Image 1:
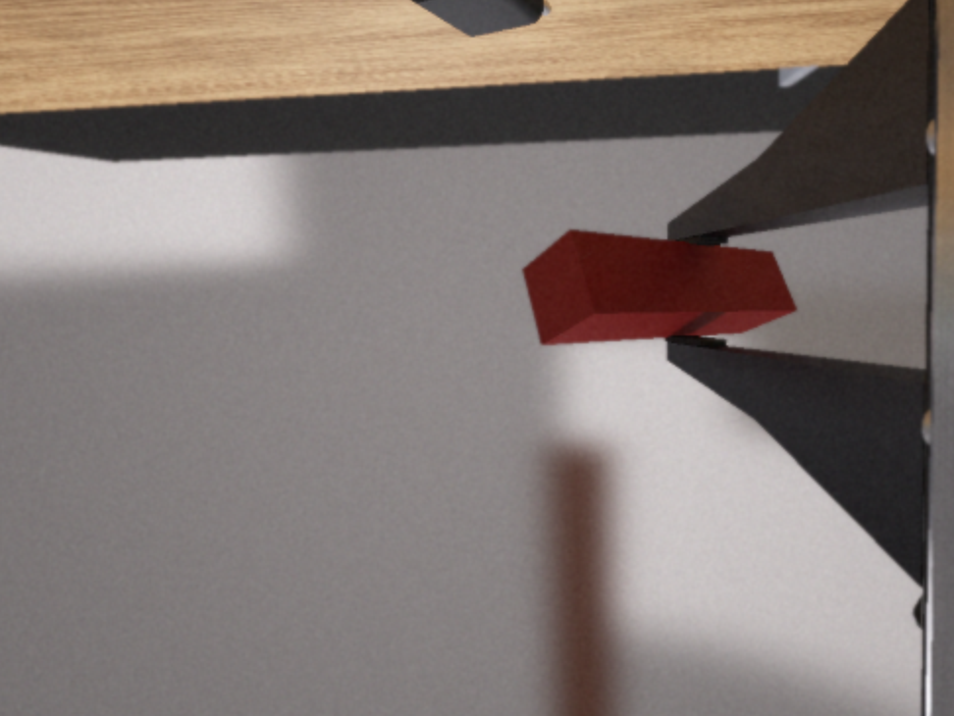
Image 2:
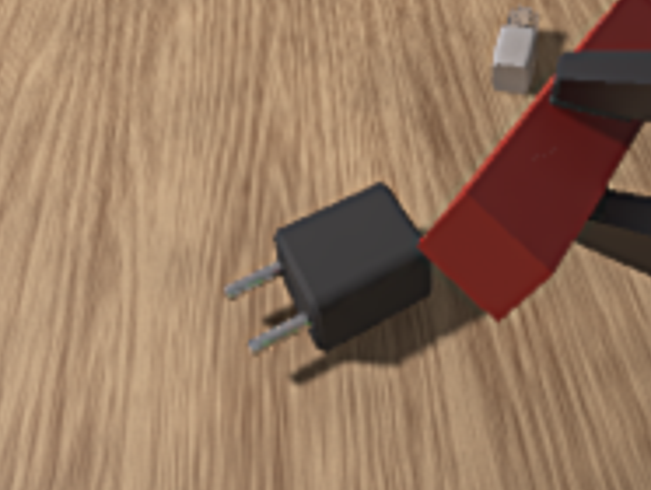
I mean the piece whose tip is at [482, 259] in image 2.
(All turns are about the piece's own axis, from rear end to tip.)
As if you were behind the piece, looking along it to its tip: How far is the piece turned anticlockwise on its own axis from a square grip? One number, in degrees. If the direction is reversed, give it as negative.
24
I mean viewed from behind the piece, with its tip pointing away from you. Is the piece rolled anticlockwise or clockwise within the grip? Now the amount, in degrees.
24° anticlockwise
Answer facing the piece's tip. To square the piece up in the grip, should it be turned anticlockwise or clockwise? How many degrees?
24° anticlockwise
